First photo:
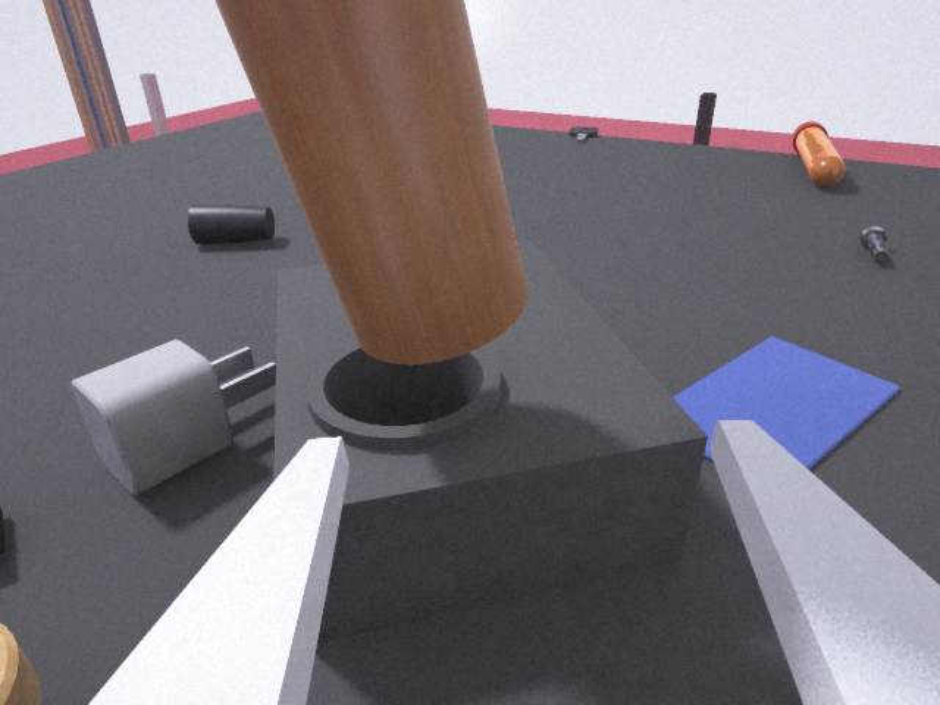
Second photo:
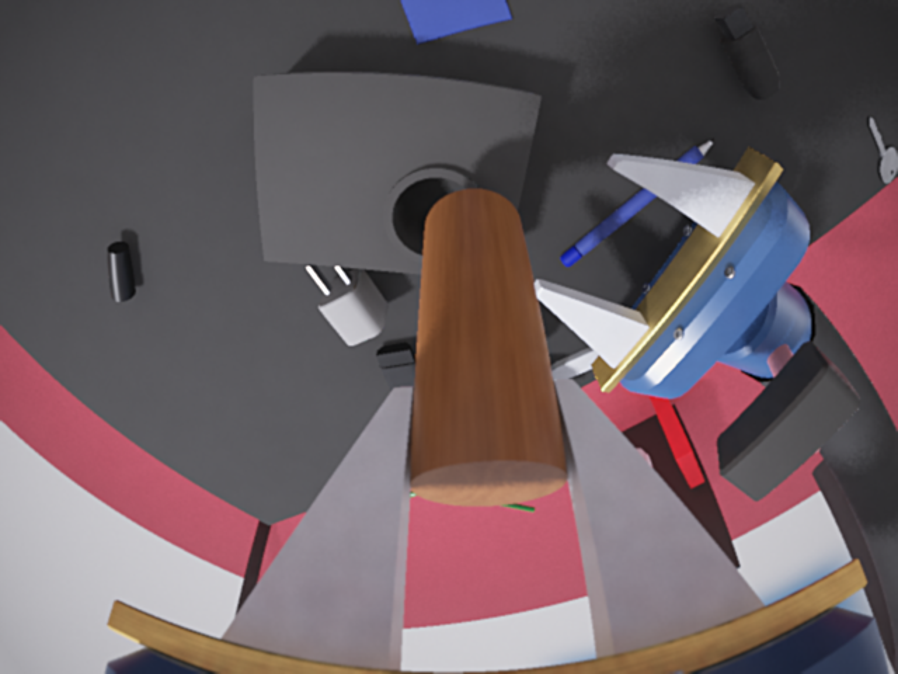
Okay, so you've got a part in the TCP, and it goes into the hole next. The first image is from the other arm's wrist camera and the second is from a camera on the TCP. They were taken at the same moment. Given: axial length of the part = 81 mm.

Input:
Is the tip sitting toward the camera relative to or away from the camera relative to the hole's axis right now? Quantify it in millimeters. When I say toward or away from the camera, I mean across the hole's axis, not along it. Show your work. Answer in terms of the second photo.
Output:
The second photo: tip at [473, 229], hole at [435, 219]
The first photo: tip at [440, 308], hole at [404, 377]
Let g be the gap along the axis, d the offset away from the second photo's camera, and s the offset to the right in the second photo
s ≈ 12.8 mm
In the second photo it looks 2.3 mm out along the axis: 0.37 g + 0.92 d - 0.11 s = 2.3
In the first photo it looks 11.2 mm out along the axis: 0.84 g - 0.14 d - 0.53 s = 11.2
Solving: g = 20.7 mm, d = -4.3 mm
=> toward, 4.3 mm
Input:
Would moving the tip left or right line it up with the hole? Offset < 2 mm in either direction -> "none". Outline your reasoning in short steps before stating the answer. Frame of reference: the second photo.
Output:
Tip at [473, 229], hole at [435, 219]
Gap along the axis ≈ 20.7 mm
Pushed straight in, it lands at [470, 207]
Its miss has a component of 34.9 px right
Scale that way ≈ 2.73 px/mm
Offset = 34.9 / 2.73 = 12.8 mm
=> left
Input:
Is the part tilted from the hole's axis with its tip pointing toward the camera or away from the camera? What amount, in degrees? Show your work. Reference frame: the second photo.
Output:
If it were straight, the part would be seen about 23° from end-on
It's seen about 36° from end-on
Its back end leans 36 - 23 = 13° away from the camera, so its tip points toward the camera
=> toward, 13 degrees
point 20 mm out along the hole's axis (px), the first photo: [396, 288]
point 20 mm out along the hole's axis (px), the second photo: [433, 241]
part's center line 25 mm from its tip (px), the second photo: [477, 283]
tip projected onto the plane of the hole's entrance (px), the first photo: [445, 406]
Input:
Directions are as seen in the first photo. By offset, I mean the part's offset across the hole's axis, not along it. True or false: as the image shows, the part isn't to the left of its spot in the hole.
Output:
True
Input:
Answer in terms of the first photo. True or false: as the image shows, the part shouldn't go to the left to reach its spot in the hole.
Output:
False
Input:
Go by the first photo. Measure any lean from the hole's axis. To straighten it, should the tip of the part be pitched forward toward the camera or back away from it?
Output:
The tip should be pitched forward toward the camera.
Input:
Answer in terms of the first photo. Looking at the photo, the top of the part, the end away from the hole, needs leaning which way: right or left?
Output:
right
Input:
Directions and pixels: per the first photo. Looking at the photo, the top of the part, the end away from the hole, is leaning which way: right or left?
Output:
left
